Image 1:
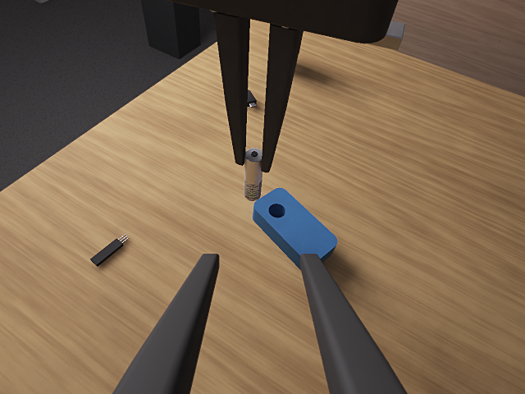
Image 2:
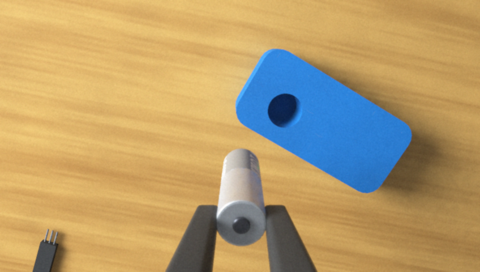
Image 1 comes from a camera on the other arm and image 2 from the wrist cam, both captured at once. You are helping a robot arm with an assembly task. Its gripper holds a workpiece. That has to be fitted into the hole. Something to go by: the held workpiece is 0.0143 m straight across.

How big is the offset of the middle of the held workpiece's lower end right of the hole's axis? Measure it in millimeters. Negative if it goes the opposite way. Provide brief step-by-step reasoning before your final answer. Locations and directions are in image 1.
Leading end at [252, 194], hole at [277, 210]
Gap along the axis ≈ 34.1 mm
Pushed straight in, it lands at [249, 216]
Its miss has a component of 25.7 px left
Scale that way ≈ 1.06 px/mm
Offset = 25.7 / 1.06 = 24.2 mm
Answer: -24.2

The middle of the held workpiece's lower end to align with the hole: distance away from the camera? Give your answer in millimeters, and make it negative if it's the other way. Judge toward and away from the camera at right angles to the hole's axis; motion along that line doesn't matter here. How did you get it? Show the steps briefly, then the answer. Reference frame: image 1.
Image 1: leading end at [252, 194], hole at [277, 210]
Image 2: leading end at [241, 165], hole at [285, 110]
Let g be the gap along the axis, d the offset away from image 1's camera, and s the offset to the right in image 1
s ≈ -24.3 mm
In image 1 it looks 8.9 mm out along the axis: 0.58 g + 0.81 d + 0.05 s = 8.9
In image 2 it looks 5.9 mm out along the axis: 0.21 g - 0.85 d + 0.48 s = 5.9
Solving: g = 34.4 mm, d = -12.2 mm
Answer: 12.2

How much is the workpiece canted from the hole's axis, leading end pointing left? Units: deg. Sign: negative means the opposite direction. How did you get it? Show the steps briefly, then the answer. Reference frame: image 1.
Leading end at [252, 194]
50 mm back along its center line: [254, 154]
If it were straight, that would be at [257, 153]
The difference has a component of 2.4 px left
At about 1.36 px/mm, that's 2.4 / 1.36 = 1.8 mm
Its rear end leans asin(1.8 / 50) = 2° that way, so its leading end points right
Answer: -2

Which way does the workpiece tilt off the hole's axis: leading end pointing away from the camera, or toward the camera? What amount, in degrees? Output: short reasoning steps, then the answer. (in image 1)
Leading end at [252, 194]
50 mm back along its center line: [254, 154]
If it were straight, that would be at [257, 153]
The difference has a component of 1.7 px toward the camera
At about 0.98 px/mm, that's 1.7 / 0.98 = 1.7 mm
Its rear end leans asin(1.7 / 50) = 2° that way, so its leading end points away from the camera
Answer: Away, 2°
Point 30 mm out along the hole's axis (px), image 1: [281, 191]
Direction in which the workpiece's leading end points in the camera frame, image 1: [-0.05, 0.58, 0.81]
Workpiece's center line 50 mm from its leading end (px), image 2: [241, 224]
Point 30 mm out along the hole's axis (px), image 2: [294, 122]
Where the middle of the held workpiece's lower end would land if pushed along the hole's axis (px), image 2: [239, 144]
